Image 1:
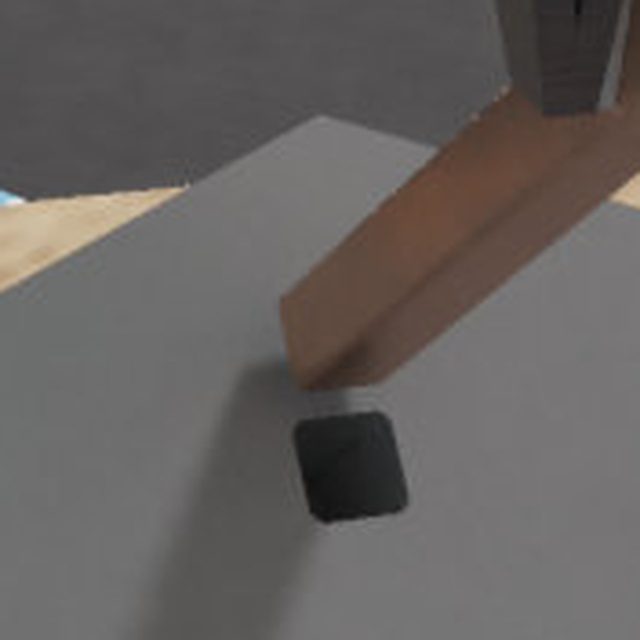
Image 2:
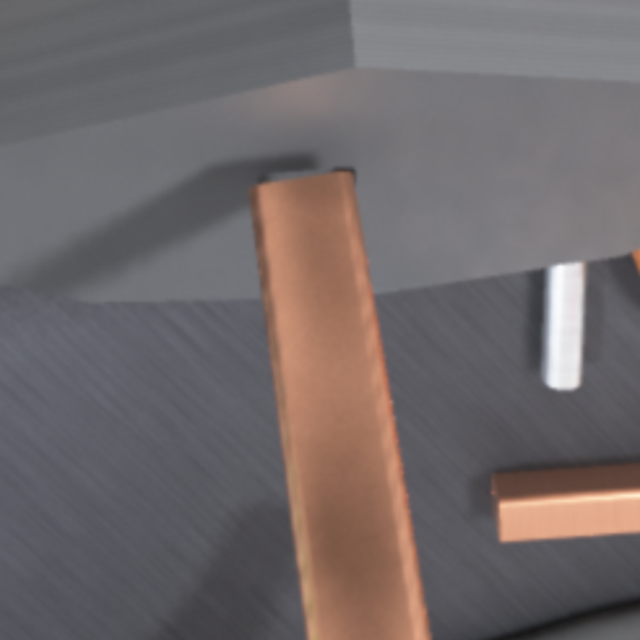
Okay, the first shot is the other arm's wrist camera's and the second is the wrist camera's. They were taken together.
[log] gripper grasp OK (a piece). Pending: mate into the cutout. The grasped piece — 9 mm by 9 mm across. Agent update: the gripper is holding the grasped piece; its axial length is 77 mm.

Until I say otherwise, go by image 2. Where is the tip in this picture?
x=302, y=190

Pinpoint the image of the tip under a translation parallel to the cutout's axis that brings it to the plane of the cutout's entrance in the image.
x=299, y=154

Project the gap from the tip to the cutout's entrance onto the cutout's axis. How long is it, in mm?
3.3 mm

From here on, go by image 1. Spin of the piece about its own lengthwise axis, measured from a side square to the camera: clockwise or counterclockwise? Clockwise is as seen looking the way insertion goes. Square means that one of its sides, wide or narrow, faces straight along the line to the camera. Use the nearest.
clockwise

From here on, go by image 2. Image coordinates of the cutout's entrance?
x=307, y=183

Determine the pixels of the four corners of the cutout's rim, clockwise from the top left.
x=255, y=175, x=356, y=166, x=356, y=190, x=262, y=198

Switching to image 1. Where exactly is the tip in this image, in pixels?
x=332, y=339

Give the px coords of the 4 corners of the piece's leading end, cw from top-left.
x=274, y=294, x=367, y=286, x=390, y=383, x=296, y=393

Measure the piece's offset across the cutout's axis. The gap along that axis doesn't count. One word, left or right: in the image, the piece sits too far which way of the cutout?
left

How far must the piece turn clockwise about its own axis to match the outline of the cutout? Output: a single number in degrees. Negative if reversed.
0

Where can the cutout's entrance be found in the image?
x=350, y=466

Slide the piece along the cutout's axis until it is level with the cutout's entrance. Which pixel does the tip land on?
x=320, y=351

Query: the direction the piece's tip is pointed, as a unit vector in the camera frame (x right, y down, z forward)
[-0.37, 0.42, 0.83]

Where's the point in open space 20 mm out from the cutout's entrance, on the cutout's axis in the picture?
x=429, y=395

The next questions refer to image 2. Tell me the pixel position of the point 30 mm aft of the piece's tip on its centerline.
x=359, y=574

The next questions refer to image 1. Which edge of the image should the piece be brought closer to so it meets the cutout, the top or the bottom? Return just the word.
bottom

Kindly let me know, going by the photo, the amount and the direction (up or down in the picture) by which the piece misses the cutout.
Up, 10.3 mm

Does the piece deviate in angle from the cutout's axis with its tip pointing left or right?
left

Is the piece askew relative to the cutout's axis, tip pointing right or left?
left
